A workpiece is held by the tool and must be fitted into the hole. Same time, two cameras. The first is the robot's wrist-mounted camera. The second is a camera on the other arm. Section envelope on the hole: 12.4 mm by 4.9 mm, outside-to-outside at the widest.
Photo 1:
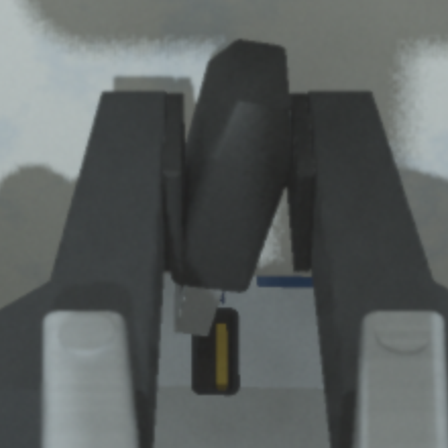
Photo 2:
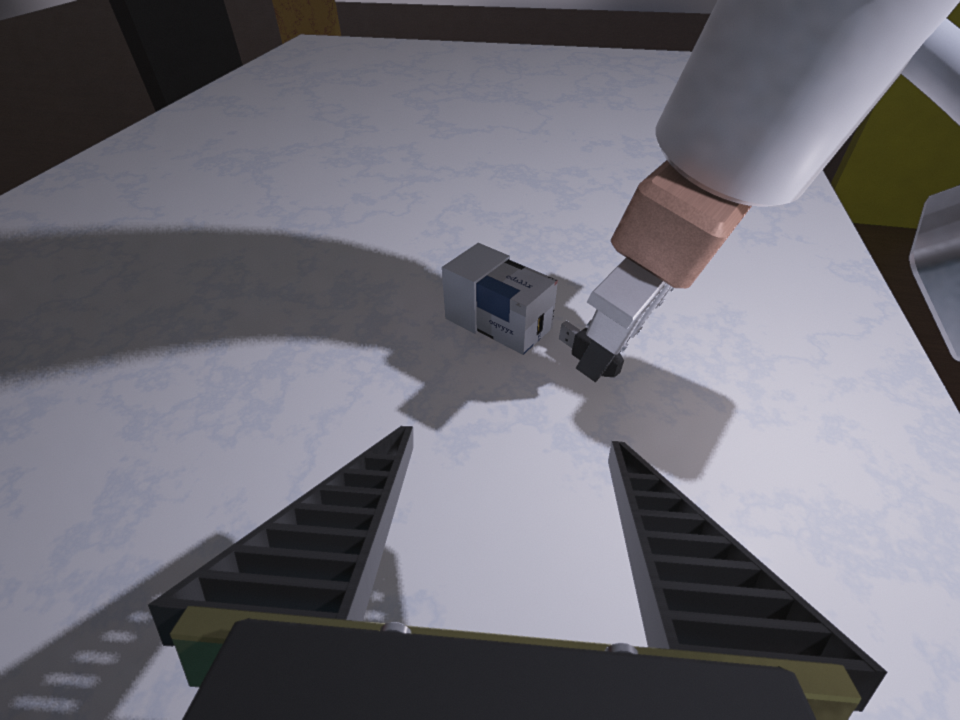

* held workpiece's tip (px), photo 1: (191, 297)
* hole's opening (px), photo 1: (215, 350)
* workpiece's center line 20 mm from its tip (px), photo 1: (222, 197)
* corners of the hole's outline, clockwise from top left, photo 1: (198, 312), (232, 312), (233, 389), (197, 389)
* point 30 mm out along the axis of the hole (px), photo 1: (223, 214)
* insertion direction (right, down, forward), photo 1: [-0.03, 0.69, 0.72]
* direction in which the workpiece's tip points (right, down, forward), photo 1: [-0.20, 0.71, 0.68]
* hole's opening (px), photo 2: (540, 324)
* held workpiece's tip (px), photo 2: (562, 329)
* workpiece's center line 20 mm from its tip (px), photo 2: (589, 348)
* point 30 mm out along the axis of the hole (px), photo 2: (585, 345)
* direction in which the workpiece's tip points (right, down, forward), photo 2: [-0.66, -0.55, 0.51]
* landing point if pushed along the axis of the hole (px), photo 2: (543, 321)
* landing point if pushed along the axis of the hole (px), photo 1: (189, 350)
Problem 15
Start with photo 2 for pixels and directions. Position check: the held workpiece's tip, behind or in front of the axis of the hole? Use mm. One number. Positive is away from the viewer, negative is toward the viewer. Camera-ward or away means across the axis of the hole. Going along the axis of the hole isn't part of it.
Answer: 2.5
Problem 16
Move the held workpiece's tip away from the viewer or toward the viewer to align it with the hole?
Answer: toward
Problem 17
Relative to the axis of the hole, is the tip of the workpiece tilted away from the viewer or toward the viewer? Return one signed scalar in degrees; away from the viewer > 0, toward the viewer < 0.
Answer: 5
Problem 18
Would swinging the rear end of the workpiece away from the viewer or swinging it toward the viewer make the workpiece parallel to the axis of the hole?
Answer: away
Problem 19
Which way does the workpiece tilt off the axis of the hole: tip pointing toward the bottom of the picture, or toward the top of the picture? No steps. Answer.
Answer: up
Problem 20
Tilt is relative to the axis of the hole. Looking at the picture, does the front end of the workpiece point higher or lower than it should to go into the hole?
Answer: higher
